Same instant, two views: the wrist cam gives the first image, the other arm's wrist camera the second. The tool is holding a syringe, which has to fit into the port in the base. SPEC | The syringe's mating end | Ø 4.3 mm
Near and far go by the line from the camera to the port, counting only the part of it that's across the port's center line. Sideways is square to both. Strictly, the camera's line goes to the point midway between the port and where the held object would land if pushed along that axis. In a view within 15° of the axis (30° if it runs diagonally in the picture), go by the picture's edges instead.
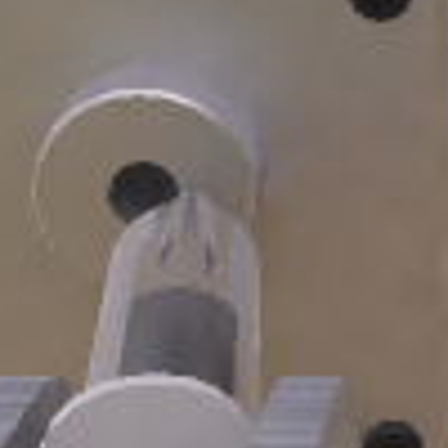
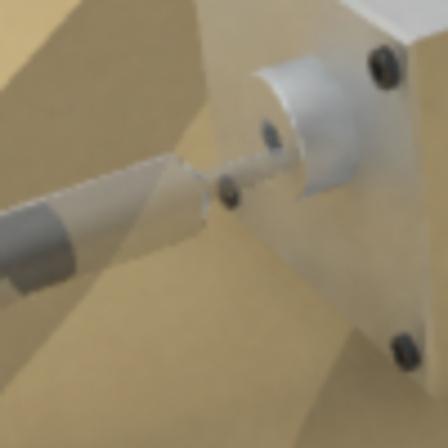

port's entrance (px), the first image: (143, 194)
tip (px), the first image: (191, 210)
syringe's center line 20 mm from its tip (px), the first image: (183, 289)
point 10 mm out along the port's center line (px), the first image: (124, 237)
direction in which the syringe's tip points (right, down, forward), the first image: [-0.21, -0.21, 0.95]
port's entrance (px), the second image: (271, 138)
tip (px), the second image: (283, 159)
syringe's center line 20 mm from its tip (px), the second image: (153, 205)
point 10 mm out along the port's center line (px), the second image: (204, 160)
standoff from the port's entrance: 0.3 mm
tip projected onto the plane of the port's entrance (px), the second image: (285, 158)
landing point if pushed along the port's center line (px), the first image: (192, 209)

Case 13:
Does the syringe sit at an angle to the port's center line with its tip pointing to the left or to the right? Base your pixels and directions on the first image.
left

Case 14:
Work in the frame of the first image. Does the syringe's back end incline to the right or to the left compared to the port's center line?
right

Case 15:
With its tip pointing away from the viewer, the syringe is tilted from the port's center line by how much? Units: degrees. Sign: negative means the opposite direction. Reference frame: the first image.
5
